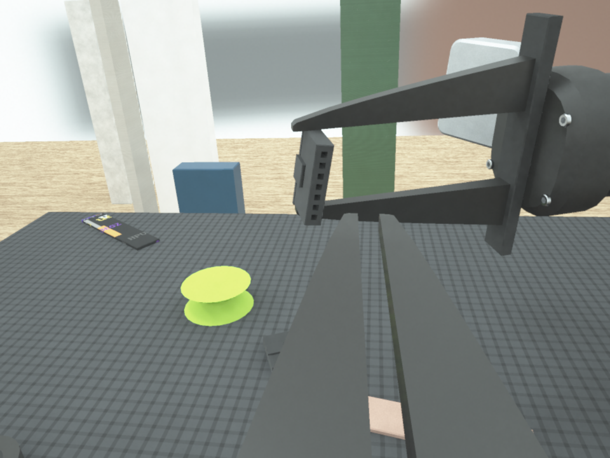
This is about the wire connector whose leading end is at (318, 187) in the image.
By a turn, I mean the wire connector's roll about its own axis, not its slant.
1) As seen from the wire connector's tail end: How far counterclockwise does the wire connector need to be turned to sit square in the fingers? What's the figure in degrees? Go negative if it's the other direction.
-9.6

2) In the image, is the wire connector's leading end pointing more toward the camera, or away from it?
Toward

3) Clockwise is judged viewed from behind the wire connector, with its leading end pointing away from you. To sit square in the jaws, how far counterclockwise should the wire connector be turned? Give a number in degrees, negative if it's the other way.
-9.6

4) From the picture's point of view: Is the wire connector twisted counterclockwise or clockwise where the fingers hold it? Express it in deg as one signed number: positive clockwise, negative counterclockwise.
9.6

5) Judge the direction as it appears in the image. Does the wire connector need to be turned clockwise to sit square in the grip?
No
